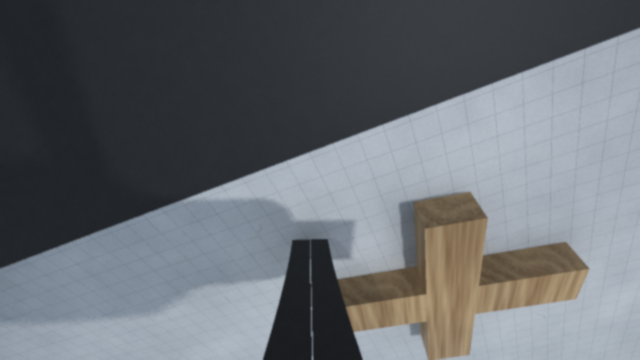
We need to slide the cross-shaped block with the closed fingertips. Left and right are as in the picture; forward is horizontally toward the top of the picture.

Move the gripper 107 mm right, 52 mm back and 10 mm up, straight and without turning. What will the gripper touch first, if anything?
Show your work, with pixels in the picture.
Path of the gripper's tip: (310, 245) to (532, 328)
Height above the table: 5 mm to 15 mm
After 42 mm, a finger hits the cross-shaped block at (417, 296).
Answer: The cross-shaped block
